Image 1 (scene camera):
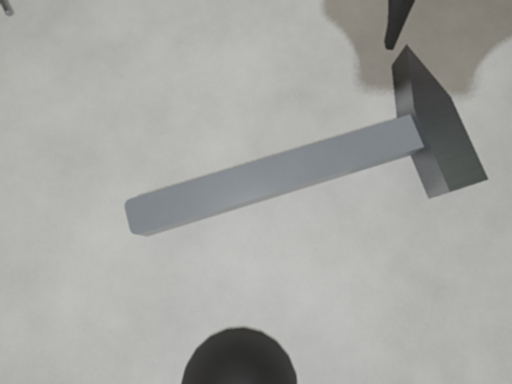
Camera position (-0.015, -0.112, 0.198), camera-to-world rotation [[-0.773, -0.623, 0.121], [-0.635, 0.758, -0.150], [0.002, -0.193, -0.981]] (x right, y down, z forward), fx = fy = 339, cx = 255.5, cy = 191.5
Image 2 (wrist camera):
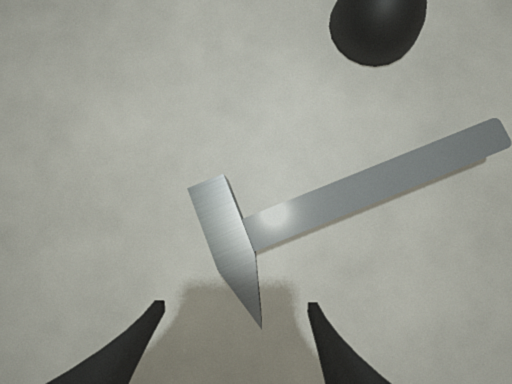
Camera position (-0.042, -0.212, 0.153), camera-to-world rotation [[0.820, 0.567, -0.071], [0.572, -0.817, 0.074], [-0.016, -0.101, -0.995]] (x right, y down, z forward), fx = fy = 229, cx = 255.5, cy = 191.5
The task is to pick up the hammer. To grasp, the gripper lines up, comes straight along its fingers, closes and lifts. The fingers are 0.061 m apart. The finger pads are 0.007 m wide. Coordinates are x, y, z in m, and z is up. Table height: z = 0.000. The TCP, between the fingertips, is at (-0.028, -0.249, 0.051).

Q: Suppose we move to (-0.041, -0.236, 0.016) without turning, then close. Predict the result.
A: It's held firmly, and lifts cleanly.
